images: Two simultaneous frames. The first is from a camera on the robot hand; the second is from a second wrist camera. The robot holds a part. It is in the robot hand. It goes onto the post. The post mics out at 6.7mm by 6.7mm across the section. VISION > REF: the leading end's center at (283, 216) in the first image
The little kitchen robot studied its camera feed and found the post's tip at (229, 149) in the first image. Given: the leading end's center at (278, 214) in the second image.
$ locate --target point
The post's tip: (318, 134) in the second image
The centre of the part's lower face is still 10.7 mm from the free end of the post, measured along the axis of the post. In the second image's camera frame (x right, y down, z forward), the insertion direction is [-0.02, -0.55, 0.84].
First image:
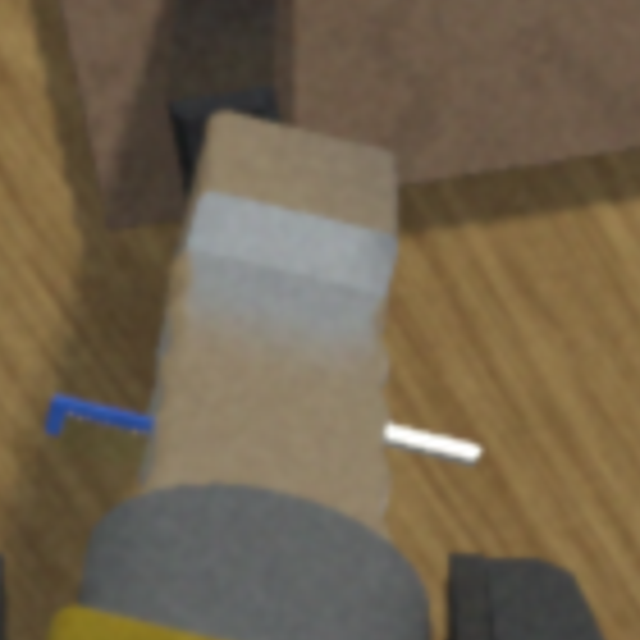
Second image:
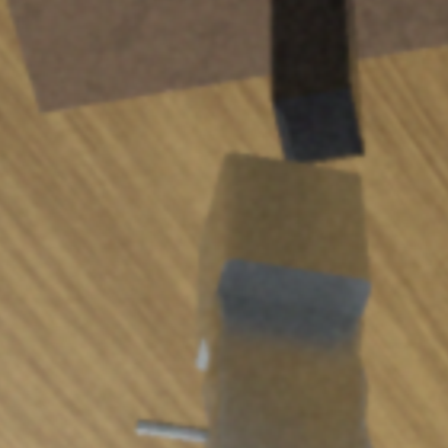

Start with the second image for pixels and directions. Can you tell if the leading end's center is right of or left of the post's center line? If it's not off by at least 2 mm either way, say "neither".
Left
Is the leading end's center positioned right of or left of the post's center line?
Left
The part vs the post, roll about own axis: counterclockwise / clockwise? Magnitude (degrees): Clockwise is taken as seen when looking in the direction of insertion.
Clockwise, 24 degrees
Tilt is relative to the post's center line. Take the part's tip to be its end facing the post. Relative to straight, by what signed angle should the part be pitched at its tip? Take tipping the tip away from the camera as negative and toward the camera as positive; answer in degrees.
-4°
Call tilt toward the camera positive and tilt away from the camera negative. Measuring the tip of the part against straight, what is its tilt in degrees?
+4°
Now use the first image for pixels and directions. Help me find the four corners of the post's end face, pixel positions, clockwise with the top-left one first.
(183, 119), (261, 107), (275, 179), (197, 191)
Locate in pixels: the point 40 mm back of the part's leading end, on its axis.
(261, 537)
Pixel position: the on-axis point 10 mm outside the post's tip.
(225, 220)
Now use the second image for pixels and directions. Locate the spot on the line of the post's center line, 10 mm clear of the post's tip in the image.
(321, 202)
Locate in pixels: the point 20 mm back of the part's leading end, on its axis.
(285, 388)
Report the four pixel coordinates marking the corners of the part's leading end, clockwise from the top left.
(224, 147), (364, 171), (330, 278), (195, 257)
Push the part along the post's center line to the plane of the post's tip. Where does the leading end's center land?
(278, 142)
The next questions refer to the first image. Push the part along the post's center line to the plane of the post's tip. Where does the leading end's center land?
(284, 140)
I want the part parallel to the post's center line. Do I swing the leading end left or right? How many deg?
Left, 1 degree
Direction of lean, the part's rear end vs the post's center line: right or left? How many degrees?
Left, 1 degree
